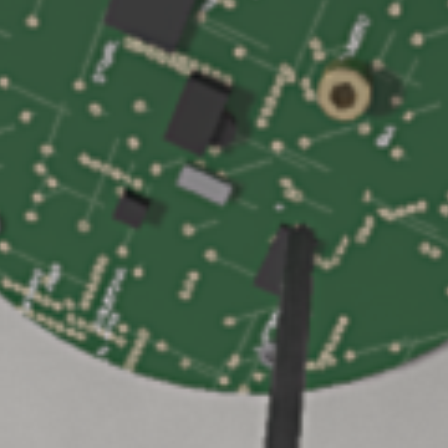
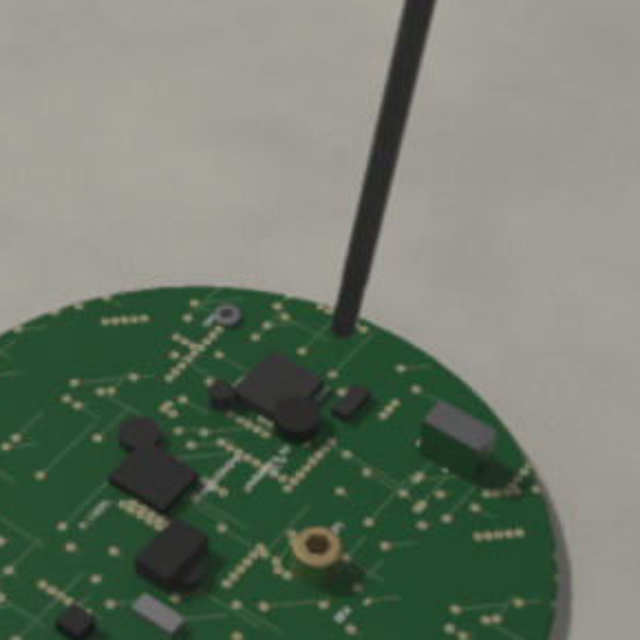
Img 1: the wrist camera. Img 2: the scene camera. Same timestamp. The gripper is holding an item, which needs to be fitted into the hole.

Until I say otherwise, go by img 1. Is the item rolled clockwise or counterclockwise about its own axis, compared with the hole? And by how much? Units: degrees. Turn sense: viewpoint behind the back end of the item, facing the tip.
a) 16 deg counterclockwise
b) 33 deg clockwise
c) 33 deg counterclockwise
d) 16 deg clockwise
a
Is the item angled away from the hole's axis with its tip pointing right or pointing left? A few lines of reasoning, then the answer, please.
Tip at x=301, y=235
30 mm back along its center line: x=287, y=383
If it were straight, that would be at x=260, y=370
The difference has a component of 30.1 px right
At about 10.46 px/mm, that's 30.1 / 10.46 = 2.9 mm
Its back end leans asin(2.9 / 30) = 6° that way, so its tip points left
=> Left
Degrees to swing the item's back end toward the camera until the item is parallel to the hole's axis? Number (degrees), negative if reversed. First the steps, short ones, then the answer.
If it were straight, the item would be seen about 26° from end-on
It's seen about 27° from end-on
Its back end leans 27 - 26 = 1° away from the camera, so its tip points toward the camera
=> 1
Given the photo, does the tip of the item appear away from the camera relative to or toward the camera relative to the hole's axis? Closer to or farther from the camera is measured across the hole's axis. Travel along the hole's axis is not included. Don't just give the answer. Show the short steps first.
Img 1: tip at x=301, y=235, hole at x=343, y=96
Img 2: tip at x=342, y=330, hole at x=317, y=544
Let g be the gap along the axis, d the offset away from img 1's camera, and s the offset to the right in img 1
s ≈ 0.1 mm
In img 1 it looks 15.3 mm out along the axis: 0.36 g + 0.93 d = 15.3
In img 2 it looks 27.2 mm out along the axis: 0.61 g - 0.73 d - 0.3 s = 27.2
Solving: g = 44.0 mm, d = -0.6 mm
=> Toward
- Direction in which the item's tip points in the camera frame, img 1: [0.07, -0.64, 0.77]
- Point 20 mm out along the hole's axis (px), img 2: x=327, y=453
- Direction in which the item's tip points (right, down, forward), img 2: [-0.10, 0.64, 0.76]
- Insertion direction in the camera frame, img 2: [-0.02, 0.69, 0.73]
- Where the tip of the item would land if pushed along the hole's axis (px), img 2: x=321, y=541
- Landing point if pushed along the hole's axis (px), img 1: x=345, y=91
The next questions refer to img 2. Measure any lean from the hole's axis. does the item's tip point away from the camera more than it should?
yes
